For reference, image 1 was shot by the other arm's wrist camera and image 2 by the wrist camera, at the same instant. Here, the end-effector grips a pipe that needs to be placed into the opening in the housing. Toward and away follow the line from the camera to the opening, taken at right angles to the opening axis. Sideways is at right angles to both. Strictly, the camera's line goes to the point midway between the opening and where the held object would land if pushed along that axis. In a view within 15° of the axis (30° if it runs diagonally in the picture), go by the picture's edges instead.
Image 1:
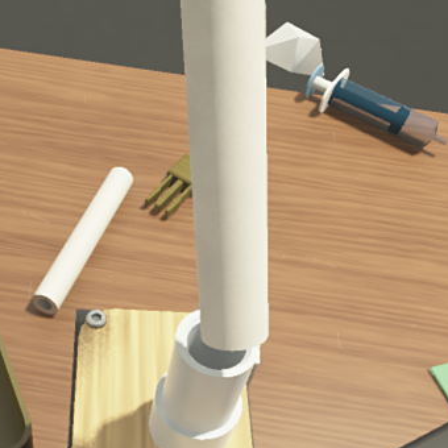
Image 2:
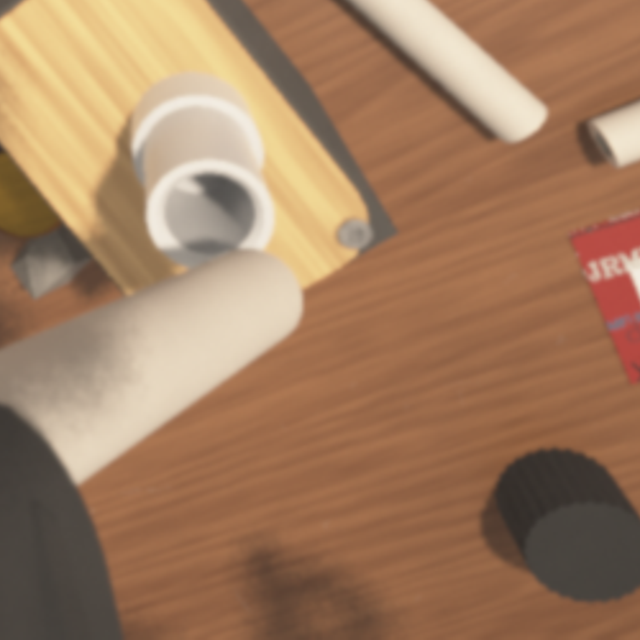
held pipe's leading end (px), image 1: [234, 334]
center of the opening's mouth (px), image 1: [217, 341]
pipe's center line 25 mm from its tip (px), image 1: [230, 227]
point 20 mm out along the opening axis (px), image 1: [233, 290]
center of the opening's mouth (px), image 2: [209, 217]
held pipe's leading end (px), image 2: [253, 295]
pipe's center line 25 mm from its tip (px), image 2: [195, 327]
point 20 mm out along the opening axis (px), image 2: [221, 273]
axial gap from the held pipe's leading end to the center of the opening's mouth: 14.7 mm
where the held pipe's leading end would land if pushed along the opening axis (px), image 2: [242, 252]
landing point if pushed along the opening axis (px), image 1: [221, 370]
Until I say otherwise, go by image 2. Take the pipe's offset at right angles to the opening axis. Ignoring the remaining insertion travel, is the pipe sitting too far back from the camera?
Yes.
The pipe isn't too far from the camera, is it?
Yes, it is.
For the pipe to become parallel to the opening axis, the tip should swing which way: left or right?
left
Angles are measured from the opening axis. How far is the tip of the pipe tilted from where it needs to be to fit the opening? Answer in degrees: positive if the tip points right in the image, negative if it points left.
+20.3°
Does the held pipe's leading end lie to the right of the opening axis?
yes
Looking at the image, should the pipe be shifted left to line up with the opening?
Yes
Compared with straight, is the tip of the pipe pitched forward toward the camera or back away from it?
The tip is pitched back away from the camera.
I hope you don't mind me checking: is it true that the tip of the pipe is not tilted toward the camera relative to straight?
Yes
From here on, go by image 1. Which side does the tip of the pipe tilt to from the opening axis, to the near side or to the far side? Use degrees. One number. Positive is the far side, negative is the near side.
-23.1
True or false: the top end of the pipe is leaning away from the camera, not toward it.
True
